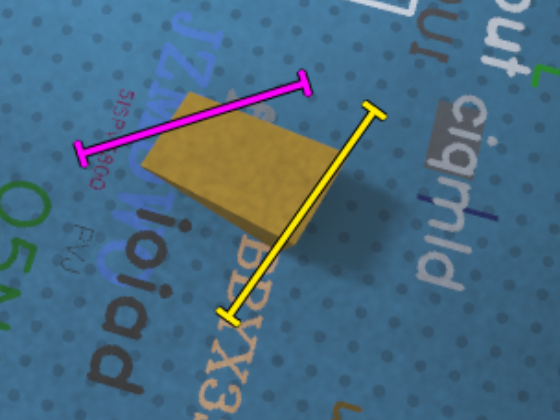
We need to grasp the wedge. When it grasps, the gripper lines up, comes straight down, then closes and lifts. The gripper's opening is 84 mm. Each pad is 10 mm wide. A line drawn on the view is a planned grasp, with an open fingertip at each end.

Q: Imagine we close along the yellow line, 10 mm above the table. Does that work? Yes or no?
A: Yes
